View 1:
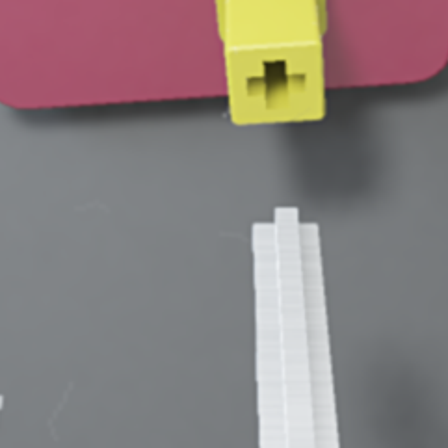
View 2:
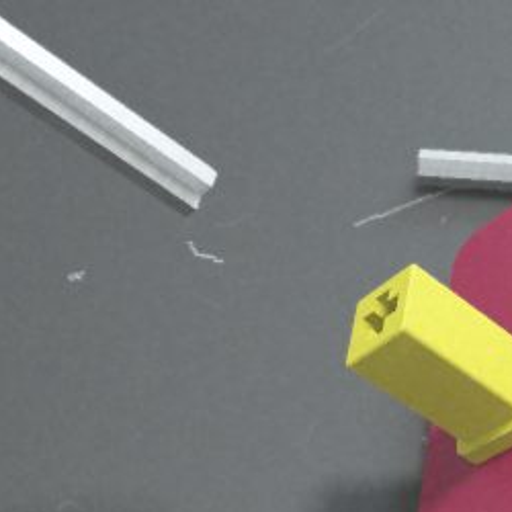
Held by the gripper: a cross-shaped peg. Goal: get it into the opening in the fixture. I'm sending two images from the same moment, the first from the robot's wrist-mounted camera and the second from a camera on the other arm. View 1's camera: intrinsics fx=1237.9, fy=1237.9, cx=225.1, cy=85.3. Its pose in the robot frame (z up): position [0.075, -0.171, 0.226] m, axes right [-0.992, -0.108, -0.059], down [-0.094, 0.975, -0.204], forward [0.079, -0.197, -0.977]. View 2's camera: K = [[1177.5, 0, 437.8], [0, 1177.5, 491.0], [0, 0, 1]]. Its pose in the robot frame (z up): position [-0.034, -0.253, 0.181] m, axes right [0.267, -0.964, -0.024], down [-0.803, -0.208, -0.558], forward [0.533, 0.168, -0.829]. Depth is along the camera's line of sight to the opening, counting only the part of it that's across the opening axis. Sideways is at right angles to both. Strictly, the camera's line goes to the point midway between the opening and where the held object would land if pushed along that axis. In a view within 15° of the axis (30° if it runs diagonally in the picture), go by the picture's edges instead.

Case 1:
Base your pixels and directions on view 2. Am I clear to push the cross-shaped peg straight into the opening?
Not yet. Roll the cross-shaped peg 5° anticlockwise, as seen from its back end. Then slide it straight in.
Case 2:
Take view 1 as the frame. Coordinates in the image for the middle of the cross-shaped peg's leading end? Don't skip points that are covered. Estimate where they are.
(285, 232)
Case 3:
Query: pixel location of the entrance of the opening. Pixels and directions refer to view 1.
(276, 84)
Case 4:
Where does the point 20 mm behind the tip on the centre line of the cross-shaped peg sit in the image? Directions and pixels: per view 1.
(292, 347)
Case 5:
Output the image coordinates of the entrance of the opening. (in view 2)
(378, 314)
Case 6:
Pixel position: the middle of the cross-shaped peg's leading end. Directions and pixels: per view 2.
(199, 193)
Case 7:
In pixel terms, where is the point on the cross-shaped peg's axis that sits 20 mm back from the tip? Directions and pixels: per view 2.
(71, 105)
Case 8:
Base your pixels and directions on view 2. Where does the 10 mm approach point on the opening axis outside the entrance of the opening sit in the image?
(328, 279)
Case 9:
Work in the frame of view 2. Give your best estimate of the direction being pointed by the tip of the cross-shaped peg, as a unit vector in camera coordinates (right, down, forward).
[0.73, 0.44, 0.52]
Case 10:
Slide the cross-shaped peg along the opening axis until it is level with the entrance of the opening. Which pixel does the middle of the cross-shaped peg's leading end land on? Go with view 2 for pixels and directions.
(377, 315)
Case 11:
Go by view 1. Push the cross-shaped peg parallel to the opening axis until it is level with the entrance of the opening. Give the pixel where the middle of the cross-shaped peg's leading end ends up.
(276, 87)
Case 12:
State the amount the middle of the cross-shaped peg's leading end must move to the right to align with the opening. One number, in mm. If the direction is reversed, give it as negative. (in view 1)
0.0
